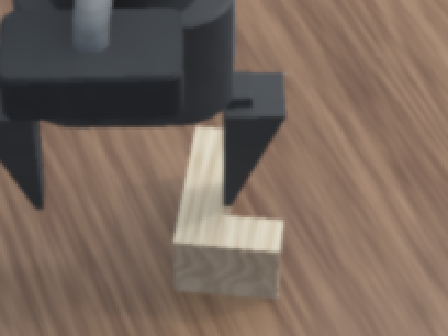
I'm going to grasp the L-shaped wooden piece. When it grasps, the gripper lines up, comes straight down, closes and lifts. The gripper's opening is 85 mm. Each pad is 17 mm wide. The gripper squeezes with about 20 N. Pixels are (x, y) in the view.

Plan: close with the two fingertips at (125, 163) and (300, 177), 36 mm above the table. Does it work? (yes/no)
no
